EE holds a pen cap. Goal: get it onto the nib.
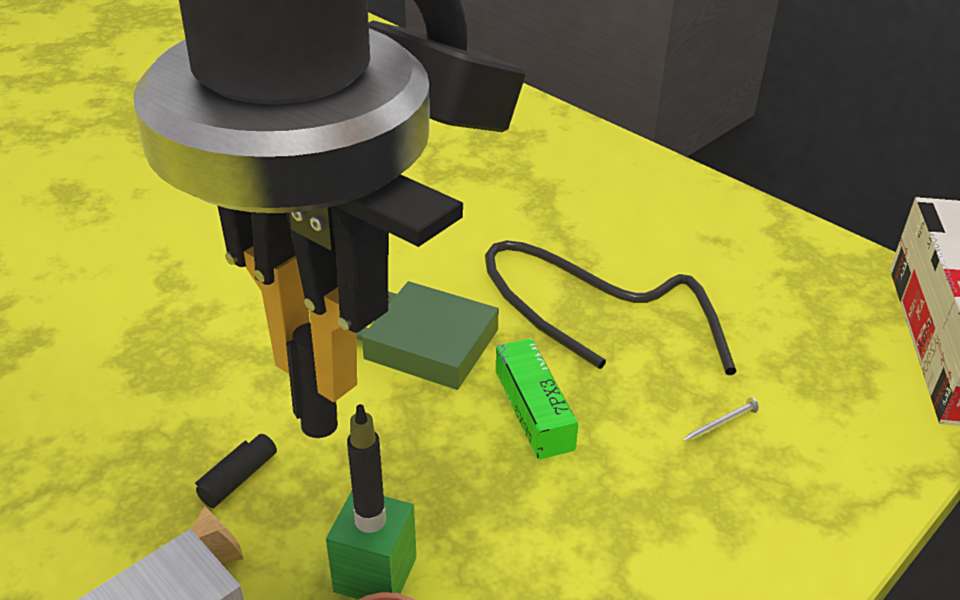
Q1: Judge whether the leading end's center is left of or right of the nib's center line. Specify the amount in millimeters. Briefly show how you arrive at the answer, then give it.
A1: Leading end at (319, 425), nib at (360, 406)
Gap along the axis ≈ 11.7 mm
Pushed straight on, it lands at (322, 446)
Its miss has a component of 41.9 px left
Scale that way ≈ 2.58 px/mm
Offset = 41.9 / 2.58 = 16.2 mm
Answer: left, 16.2 mm
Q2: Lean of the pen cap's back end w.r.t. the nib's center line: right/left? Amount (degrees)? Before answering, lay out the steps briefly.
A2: Leading end at (319, 425)
30 mm back along its center line: (314, 365)
If it were straight, that would be at (311, 367)
The difference has a component of 3.2 px right
At about 2.84 px/mm, that's 3.2 / 2.84 = 1.1 mm
Its back end leans asin(1.1 / 30) = 2° that way, so its leading end points left
Answer: right, 2°
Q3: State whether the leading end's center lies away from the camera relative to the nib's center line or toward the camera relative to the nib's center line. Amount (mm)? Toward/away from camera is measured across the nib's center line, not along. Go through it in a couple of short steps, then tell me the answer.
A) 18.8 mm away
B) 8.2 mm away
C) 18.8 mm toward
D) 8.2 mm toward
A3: Leading end at (319, 425), nib at (360, 406)
Gap along the axis ≈ 11.7 mm
Pushed straight on, it lands at (322, 446)
Its miss has a component of 34.9 px toward the camera
Scale that way ≈ 1.86 px/mm
Offset = 34.9 / 1.86 = 18.8 mm
Answer: C
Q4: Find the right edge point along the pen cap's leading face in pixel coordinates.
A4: (337, 423)
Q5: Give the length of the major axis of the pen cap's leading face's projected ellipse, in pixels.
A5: 37 px
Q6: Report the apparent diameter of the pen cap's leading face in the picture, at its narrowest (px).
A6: 25 px
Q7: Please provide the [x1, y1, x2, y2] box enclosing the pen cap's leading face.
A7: [301, 413, 337, 438]
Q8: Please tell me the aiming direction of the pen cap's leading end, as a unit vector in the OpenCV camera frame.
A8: [-0.04, 0.80, 0.60]
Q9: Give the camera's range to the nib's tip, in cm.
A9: 39.6 cm
